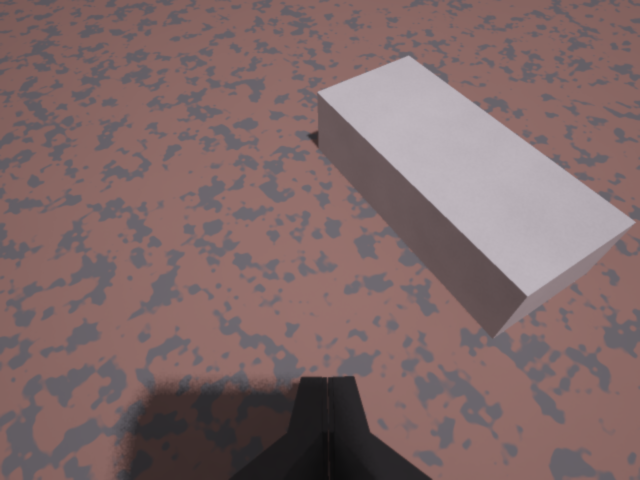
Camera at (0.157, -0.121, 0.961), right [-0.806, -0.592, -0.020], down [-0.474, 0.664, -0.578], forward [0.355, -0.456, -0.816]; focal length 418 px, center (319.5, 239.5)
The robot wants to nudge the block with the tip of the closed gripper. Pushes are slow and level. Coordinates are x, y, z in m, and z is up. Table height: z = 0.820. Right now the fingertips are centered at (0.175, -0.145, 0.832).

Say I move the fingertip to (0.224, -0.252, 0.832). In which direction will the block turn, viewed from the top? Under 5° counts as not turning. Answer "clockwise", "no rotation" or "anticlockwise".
clockwise

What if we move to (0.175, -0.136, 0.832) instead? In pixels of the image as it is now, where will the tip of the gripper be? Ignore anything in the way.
(306, 440)
